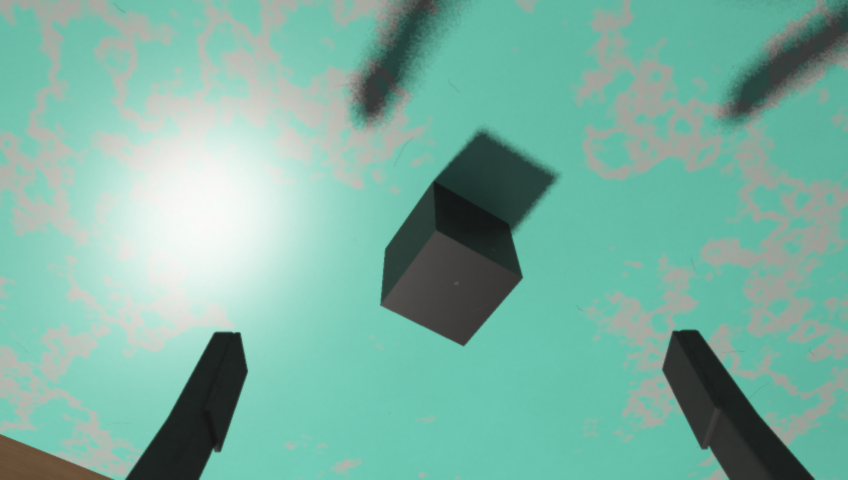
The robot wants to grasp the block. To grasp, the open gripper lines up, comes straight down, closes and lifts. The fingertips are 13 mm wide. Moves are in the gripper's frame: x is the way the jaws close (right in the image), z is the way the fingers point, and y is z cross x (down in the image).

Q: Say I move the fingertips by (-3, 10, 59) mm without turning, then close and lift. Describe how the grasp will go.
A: It's held firmly, and lifts cleanly.

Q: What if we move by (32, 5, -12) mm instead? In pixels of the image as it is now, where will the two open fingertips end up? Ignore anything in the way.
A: (367, 402) and (809, 399)

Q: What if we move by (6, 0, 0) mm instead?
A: (267, 351) and (689, 349)

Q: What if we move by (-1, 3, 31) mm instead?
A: (269, 289) and (626, 288)

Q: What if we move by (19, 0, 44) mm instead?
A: (337, 258) and (676, 257)

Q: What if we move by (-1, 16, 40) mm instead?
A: (277, 306) and (609, 305)

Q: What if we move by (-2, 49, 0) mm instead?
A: (263, 477) and (626, 475)

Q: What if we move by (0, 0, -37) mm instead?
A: (201, 473) and (729, 469)

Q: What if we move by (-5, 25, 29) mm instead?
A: (260, 350) and (601, 349)
